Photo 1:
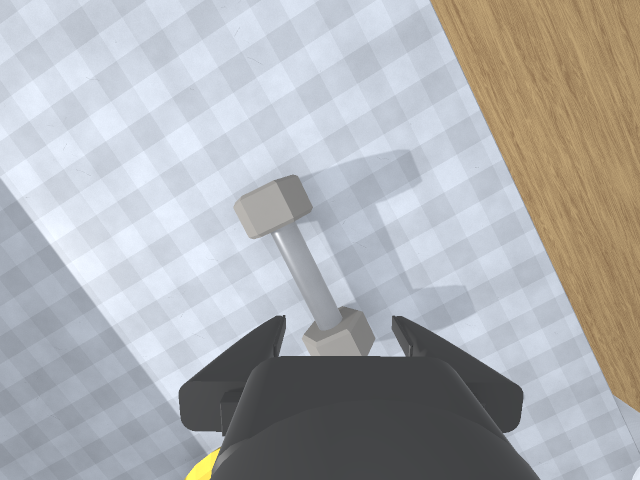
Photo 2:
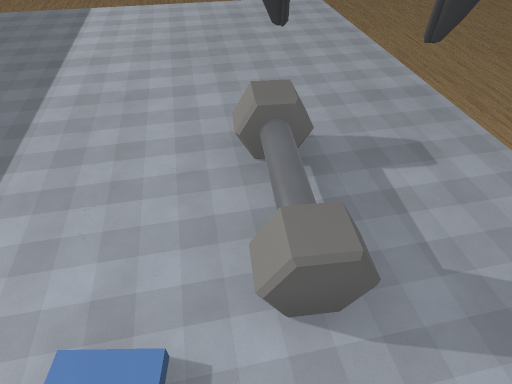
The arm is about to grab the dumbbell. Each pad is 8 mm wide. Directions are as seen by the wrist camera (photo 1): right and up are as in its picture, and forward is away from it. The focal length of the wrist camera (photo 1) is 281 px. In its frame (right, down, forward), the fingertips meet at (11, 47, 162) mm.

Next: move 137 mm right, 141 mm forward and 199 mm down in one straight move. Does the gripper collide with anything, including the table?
No.

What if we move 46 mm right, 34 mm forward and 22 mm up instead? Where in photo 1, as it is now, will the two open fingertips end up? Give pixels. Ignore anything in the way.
(357, 276) and (445, 276)

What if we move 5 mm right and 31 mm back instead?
(288, 341) and (419, 342)

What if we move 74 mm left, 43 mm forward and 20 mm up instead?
(191, 276) and (274, 277)

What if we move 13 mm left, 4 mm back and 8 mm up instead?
(262, 309) and (370, 310)
